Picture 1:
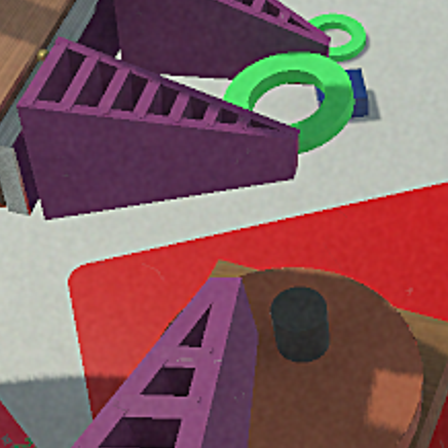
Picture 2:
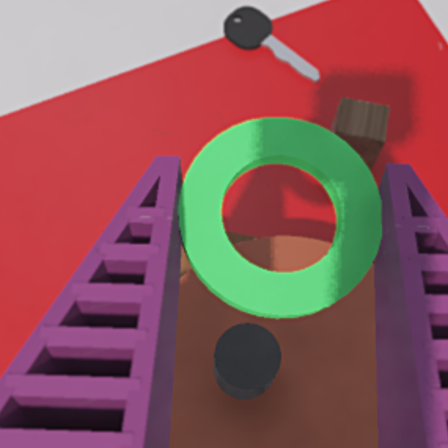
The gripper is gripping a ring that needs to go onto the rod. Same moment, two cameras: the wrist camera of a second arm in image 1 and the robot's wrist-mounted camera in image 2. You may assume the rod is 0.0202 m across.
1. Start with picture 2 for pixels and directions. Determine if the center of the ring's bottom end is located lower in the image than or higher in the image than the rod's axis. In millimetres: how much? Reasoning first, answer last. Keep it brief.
Leading end at (278, 219), rod at (247, 355)
Gap along the axis ≈ 92.4 mm
Pushed straight on, it lands at (249, 337)
Its miss has a component of 18.8 px toward the top of the picture
Scale that way ≈ 3.29 px/mm
Offset = 18.8 / 3.29 = 5.7 mm
Final answer: higher, 5.7 mm
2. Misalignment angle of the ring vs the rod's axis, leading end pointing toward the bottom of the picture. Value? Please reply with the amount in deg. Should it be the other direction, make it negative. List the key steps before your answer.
Leading end at (278, 219)
10 mm back along its center line: (286, 203)
If it were straight, that would be at (284, 196)
The difference has a component of 7.4 px toward the bottom of the picture
At about 5.49 px/mm, that's 7.4 / 5.49 = 1.3 mm
Its top leans asin(1.3 / 10) = 7° that way, so its leading end points toward the top of the picture
Final answer: -7
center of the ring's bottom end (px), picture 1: (290, 109)
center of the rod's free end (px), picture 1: (298, 308)
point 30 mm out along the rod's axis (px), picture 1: (290, 254)
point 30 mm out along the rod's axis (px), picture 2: (254, 332)
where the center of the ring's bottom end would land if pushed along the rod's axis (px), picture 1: (314, 311)
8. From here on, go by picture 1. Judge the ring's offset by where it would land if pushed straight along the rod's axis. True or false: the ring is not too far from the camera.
True
